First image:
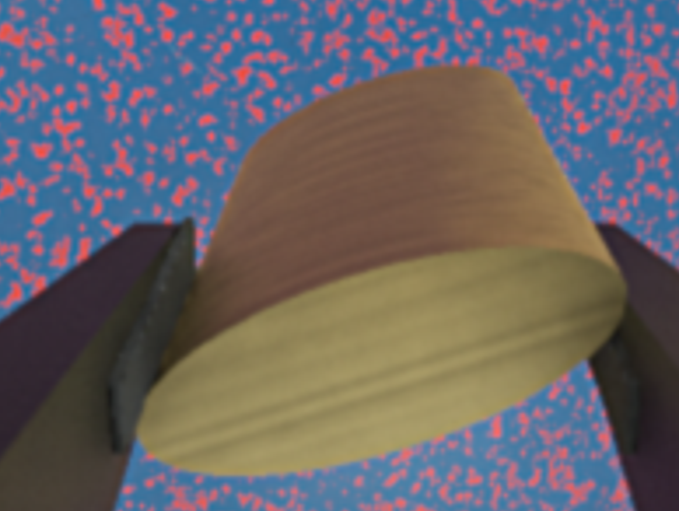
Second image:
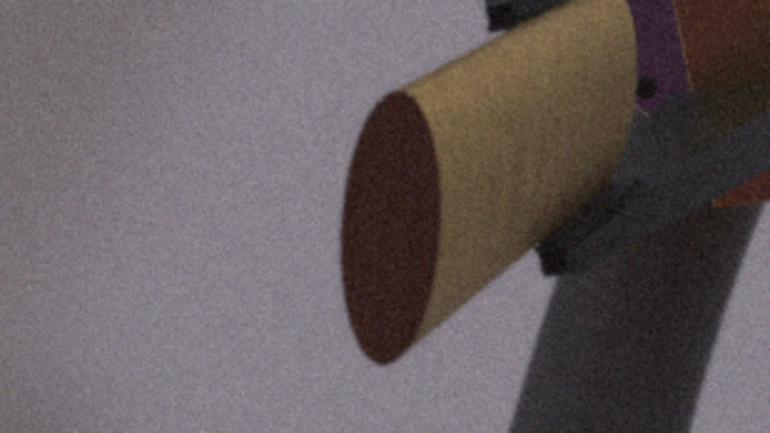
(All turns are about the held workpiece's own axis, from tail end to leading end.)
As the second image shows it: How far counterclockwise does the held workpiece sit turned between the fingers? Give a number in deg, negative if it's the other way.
-19
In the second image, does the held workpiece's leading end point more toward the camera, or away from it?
toward
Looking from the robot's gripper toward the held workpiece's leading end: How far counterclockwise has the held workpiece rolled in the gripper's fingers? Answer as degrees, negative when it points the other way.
19
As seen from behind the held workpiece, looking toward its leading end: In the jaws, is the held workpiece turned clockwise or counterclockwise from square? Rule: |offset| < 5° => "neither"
counterclockwise
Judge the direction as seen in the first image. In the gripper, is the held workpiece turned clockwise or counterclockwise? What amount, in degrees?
counterclockwise, 19°
